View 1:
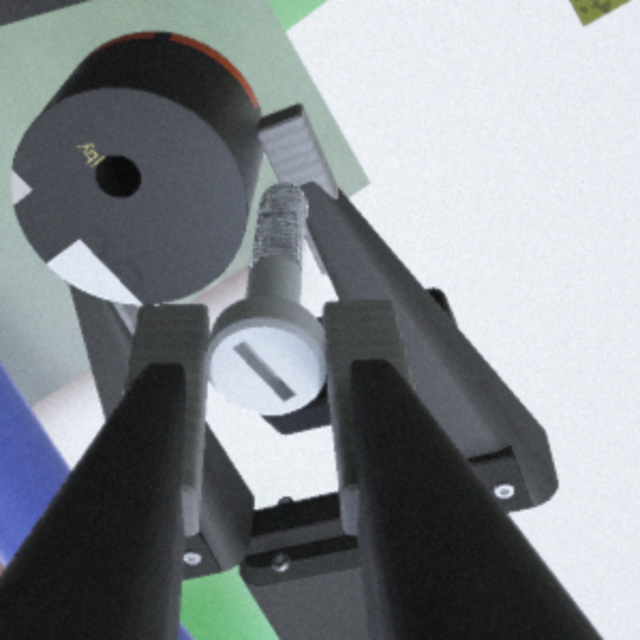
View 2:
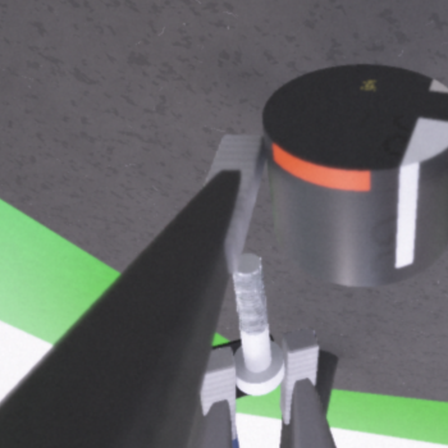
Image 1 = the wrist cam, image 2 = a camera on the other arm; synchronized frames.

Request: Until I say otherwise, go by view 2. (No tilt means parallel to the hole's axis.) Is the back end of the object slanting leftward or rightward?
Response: It slants leftward.

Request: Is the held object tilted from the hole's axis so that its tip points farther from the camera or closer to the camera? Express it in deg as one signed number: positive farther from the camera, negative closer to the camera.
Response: +1

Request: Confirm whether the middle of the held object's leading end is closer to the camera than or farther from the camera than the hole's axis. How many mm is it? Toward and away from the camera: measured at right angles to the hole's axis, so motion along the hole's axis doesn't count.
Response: 6 mm closer

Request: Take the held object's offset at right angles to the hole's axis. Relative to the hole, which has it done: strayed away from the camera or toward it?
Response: toward

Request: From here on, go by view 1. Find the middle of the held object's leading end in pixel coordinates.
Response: [283, 203]

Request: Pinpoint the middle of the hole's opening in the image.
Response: [118, 176]

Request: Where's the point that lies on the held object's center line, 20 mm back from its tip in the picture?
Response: [276, 265]

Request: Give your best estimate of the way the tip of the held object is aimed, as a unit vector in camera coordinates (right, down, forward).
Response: [0.12, -0.54, 0.84]

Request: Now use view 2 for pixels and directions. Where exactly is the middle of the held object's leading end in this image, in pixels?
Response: [246, 263]

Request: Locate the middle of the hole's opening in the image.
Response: [359, 203]

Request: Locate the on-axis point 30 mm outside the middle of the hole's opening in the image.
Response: [359, 282]

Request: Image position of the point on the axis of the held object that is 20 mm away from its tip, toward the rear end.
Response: [252, 315]

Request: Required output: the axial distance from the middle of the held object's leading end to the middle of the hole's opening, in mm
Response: 11

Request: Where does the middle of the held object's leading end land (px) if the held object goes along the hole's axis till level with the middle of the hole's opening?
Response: [241, 230]

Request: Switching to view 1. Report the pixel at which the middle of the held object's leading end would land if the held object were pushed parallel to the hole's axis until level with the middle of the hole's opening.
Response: [289, 173]

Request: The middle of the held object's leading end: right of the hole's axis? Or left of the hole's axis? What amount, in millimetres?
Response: 28 mm right

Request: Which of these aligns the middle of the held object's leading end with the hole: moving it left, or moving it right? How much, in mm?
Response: 28 mm left
